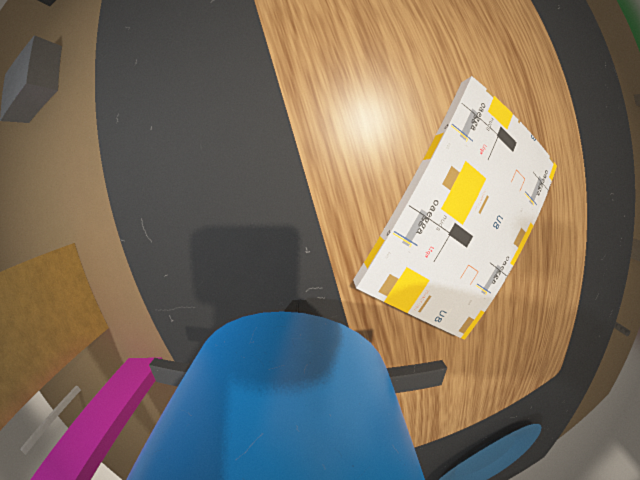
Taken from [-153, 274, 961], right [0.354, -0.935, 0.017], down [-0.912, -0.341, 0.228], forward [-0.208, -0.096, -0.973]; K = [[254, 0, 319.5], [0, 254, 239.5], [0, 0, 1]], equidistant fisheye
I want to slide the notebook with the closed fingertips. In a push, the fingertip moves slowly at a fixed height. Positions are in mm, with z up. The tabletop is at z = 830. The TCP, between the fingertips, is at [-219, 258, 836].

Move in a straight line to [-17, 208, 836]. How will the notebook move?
It slides along with almost no turn.

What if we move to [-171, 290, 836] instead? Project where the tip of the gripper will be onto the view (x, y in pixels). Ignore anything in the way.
[272, 205]
